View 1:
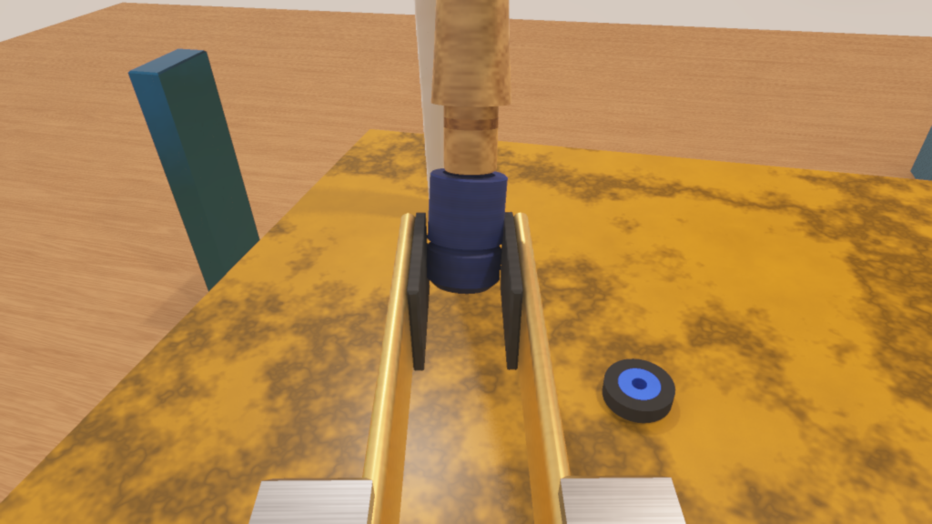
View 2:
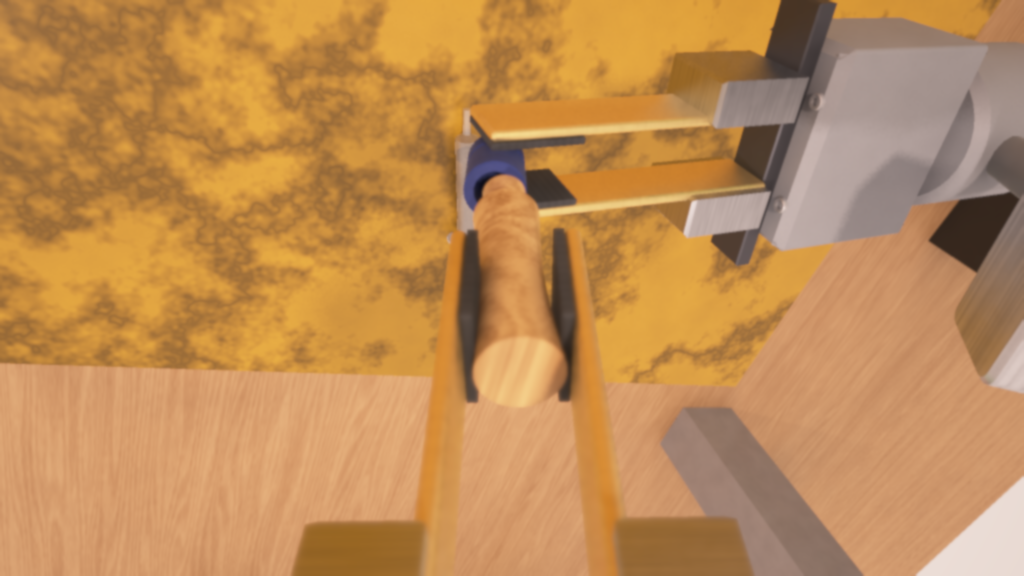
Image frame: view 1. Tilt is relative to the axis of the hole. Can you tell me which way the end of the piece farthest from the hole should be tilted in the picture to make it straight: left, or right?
Right
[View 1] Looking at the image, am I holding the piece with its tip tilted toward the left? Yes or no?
No
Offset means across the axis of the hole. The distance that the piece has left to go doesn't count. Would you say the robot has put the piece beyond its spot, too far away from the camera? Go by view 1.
No
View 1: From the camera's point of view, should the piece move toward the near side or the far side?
Toward the far side.
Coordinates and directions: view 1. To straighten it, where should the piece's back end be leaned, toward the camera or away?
It should be leaned away from the camera.
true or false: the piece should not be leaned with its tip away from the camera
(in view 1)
true
